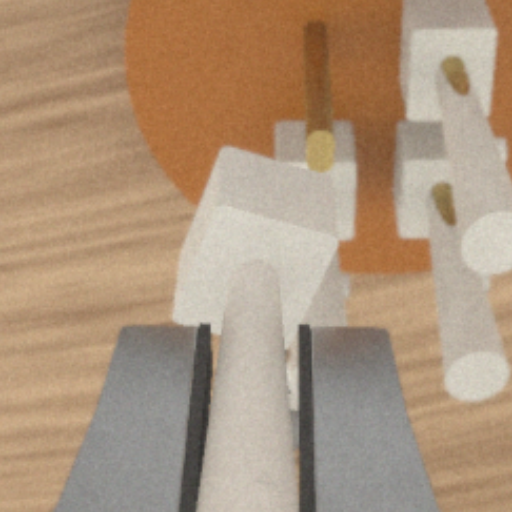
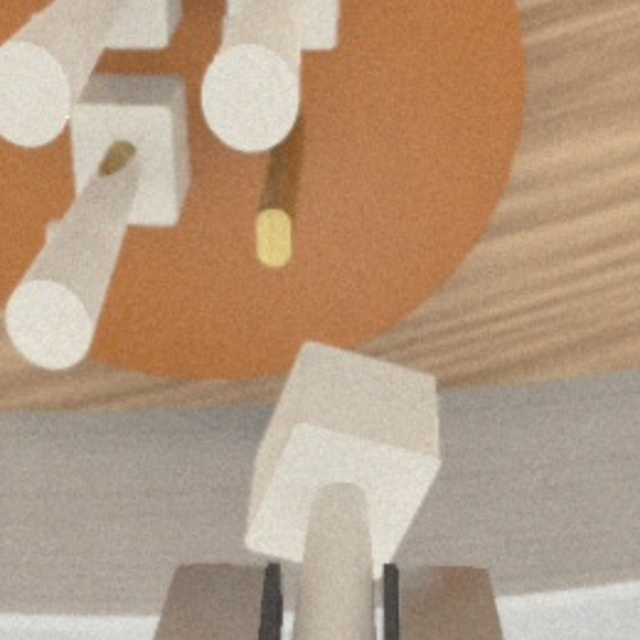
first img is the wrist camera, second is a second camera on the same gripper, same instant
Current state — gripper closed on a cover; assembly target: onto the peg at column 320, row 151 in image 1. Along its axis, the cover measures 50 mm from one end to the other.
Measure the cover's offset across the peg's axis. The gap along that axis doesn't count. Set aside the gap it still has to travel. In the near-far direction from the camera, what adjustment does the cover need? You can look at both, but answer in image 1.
Move it farther from the camera.
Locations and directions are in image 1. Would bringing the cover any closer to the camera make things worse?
Yes
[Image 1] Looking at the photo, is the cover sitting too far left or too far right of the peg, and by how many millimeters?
Too far left, 8 mm
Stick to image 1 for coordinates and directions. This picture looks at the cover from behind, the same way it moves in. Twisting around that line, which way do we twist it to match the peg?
Counterclockwise.
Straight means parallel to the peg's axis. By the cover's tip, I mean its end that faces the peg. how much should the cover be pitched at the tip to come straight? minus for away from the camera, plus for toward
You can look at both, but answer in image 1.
+5°
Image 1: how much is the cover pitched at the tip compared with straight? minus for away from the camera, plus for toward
-5°
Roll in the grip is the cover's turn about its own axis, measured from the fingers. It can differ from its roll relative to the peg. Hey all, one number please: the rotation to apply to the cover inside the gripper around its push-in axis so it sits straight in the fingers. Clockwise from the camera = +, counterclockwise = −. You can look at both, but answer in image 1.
-19°
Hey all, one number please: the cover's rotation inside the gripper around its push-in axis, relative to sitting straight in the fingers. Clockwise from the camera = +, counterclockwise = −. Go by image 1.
19°
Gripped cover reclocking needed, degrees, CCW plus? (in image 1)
+19°
